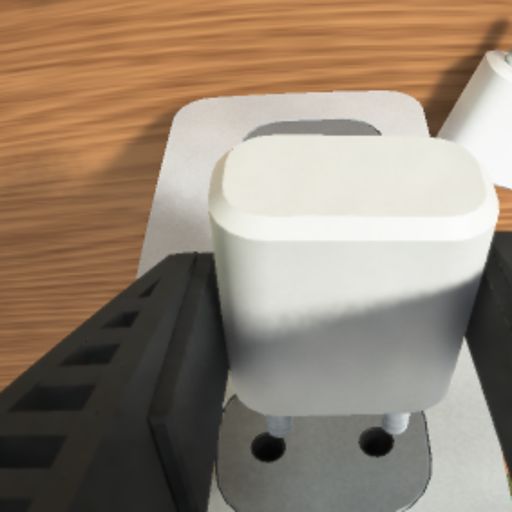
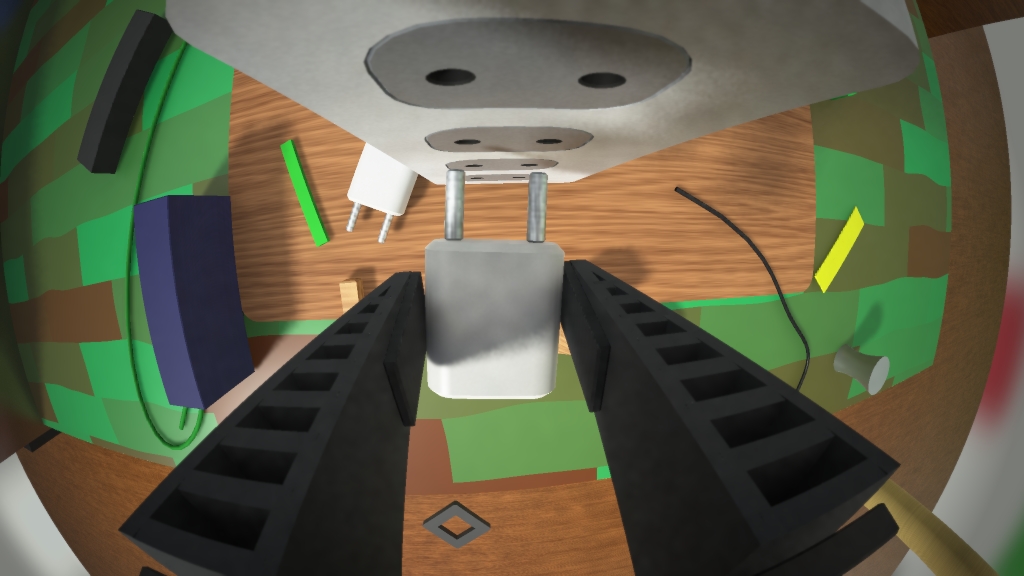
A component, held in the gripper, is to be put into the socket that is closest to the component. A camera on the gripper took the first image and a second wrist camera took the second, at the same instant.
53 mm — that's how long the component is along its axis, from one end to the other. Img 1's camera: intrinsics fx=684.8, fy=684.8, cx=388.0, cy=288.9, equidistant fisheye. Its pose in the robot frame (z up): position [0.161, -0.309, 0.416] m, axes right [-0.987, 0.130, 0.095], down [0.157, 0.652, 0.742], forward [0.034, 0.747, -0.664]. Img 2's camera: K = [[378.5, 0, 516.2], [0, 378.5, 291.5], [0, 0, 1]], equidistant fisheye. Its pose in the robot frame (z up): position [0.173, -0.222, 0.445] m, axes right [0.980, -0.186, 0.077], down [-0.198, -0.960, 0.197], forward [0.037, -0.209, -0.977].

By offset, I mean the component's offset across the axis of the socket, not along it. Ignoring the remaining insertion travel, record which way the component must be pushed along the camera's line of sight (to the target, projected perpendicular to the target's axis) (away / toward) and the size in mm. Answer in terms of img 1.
Away, 0.7 mm
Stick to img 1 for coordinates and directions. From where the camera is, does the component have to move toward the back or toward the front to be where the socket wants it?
back
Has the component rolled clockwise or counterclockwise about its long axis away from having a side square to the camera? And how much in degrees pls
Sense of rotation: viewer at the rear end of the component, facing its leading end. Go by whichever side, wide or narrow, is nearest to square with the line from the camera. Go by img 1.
6° counterclockwise
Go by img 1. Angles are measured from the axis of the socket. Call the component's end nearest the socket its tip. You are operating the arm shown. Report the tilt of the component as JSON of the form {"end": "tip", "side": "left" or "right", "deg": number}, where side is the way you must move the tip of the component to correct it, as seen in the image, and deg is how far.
{"end": "tip", "side": "right", "deg": 3}
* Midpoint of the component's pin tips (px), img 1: (337, 426)
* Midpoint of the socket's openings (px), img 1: (322, 444)
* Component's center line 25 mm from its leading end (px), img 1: (343, 333)
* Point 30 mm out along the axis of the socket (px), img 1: (314, 340)
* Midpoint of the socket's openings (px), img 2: (508, 141)
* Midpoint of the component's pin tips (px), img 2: (497, 170)
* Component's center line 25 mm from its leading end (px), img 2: (493, 278)
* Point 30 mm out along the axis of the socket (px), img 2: (510, 268)
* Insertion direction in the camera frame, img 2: [-0.02, -0.98, -0.20]
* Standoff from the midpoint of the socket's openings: 7.2 mm
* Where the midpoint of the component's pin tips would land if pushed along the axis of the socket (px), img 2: (496, 140)
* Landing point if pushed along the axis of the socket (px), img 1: (338, 447)
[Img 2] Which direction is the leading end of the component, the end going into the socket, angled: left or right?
right
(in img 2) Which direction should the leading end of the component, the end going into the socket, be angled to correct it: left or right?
left
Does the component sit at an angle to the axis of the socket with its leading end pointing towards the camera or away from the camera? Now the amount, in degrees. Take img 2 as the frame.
0°
